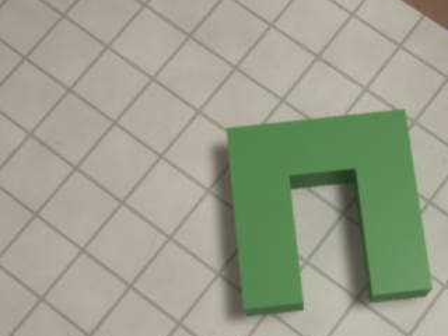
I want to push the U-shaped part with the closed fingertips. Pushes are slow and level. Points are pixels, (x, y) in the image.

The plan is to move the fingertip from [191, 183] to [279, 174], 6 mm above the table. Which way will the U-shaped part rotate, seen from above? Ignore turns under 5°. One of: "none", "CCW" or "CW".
CW
